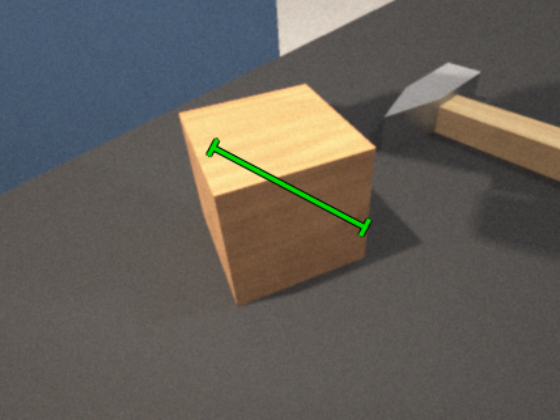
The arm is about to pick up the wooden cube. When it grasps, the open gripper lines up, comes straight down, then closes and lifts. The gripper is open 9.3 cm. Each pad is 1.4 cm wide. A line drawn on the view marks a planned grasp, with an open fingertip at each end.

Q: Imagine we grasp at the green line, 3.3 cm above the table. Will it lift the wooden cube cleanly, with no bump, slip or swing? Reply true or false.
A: true
